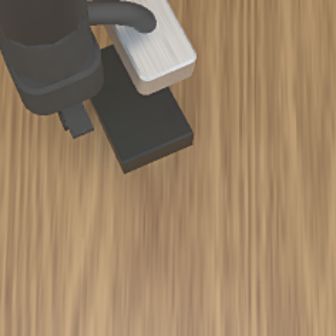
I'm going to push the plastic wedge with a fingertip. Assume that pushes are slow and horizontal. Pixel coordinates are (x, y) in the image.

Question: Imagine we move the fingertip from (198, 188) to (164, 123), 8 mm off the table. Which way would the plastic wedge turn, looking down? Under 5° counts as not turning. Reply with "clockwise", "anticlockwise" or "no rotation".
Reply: anticlockwise
